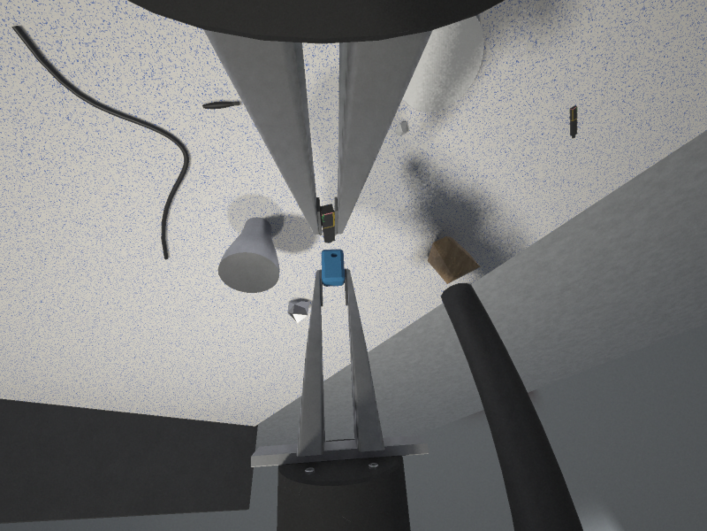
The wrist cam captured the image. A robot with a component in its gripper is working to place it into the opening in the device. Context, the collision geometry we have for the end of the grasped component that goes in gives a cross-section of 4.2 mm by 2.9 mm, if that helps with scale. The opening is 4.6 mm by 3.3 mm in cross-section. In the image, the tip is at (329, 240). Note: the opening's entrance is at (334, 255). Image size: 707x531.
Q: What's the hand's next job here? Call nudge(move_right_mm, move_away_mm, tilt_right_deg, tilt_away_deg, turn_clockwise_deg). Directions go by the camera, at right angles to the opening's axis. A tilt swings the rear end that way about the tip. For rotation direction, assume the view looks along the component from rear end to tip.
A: nudge(3.2, 1.1, 1, 5, 11)
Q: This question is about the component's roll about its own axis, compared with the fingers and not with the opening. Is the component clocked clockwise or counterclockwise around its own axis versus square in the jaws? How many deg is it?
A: Can't tell exactly from this view: probably between 1 degree counterclockwise and 44 degrees counterclockwise. A closer look or another angle would help.
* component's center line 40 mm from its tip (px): (327, 214)
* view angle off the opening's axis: 21 degrees
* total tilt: 5 degrees
